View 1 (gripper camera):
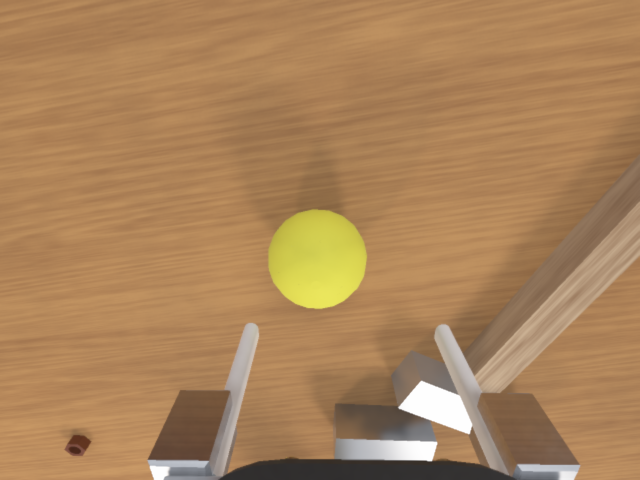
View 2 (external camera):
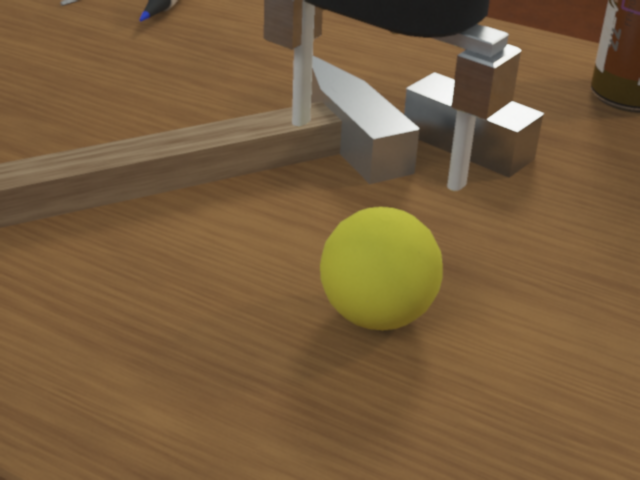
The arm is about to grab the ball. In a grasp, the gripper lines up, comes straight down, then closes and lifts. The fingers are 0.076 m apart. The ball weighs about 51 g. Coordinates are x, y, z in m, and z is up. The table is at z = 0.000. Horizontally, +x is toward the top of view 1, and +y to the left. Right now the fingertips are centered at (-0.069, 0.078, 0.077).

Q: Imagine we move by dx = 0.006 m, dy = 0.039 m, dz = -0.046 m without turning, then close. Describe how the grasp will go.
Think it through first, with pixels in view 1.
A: Open fingertips: (203, 264) and (340, 265)
Their height above the table: 0.031 m
Way in: a finger hits the ball at (344, 281).
Answer: A finger hits the ball on the way in.

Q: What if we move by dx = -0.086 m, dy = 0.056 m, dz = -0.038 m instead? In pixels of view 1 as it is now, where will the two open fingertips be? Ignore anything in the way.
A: (194, 393) and (311, 394)

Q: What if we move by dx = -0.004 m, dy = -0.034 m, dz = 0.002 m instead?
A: (337, 339) and (512, 341)
